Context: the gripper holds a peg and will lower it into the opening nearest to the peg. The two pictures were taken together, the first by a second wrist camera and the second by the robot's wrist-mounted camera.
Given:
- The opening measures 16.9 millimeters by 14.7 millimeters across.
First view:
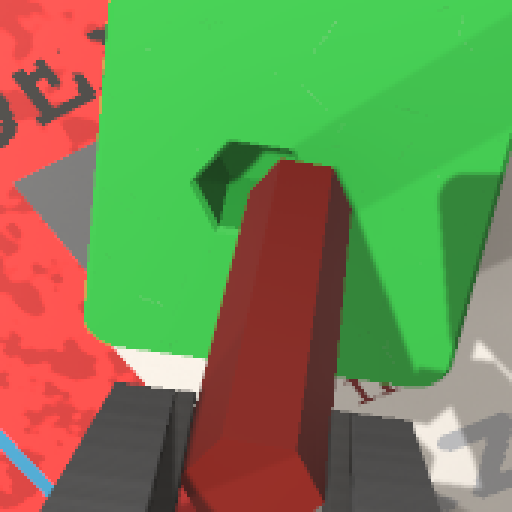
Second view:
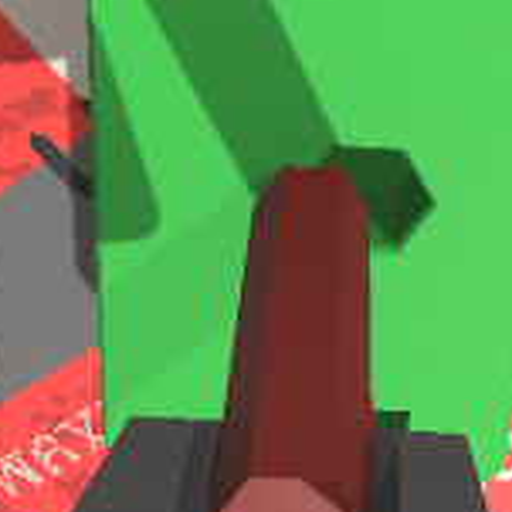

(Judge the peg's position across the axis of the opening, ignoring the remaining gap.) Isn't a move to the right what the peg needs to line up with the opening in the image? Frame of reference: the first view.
No
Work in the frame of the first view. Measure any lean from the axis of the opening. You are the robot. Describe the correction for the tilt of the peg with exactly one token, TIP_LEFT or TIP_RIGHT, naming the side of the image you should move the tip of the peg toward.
TIP_LEFT
